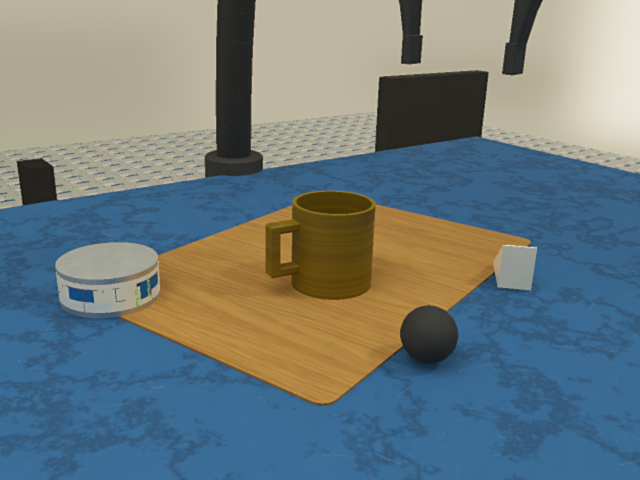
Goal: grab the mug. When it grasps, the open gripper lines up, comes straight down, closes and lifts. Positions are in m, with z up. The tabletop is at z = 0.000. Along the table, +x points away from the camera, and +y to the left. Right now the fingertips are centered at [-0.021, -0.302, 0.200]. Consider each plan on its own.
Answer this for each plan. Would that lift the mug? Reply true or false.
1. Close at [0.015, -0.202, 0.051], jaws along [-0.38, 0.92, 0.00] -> false
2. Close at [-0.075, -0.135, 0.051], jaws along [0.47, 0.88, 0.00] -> false
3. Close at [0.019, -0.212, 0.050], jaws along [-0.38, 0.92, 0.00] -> false
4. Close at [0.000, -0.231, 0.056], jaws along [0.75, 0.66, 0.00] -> false
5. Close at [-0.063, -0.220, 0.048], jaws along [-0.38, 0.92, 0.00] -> false
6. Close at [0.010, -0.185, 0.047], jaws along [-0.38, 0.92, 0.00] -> false
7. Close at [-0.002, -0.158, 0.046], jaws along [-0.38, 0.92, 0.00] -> false
